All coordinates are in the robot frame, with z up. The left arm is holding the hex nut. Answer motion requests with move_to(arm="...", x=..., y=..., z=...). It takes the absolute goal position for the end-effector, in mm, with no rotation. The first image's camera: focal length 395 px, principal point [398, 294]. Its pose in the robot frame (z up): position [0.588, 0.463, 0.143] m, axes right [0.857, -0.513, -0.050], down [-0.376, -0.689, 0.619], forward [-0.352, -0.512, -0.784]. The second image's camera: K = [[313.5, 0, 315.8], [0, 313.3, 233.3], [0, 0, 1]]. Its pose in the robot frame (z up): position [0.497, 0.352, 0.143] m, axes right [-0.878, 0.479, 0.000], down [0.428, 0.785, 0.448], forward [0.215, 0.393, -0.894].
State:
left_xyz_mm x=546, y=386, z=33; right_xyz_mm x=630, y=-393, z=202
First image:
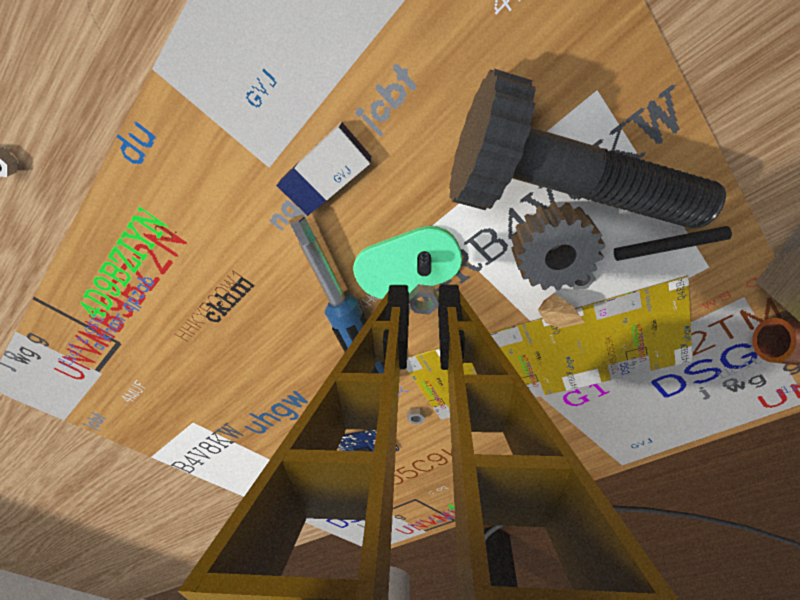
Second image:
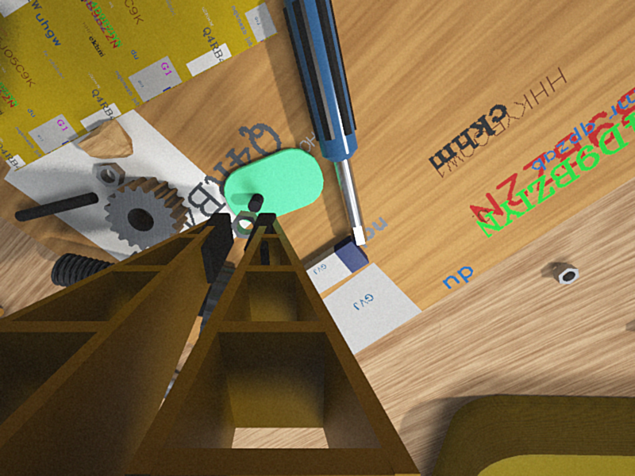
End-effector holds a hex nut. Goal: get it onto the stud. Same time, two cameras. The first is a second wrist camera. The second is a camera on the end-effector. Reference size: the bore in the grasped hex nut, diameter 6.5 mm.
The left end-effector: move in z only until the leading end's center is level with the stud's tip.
move_to(arm="left", x=546, y=386, z=18)
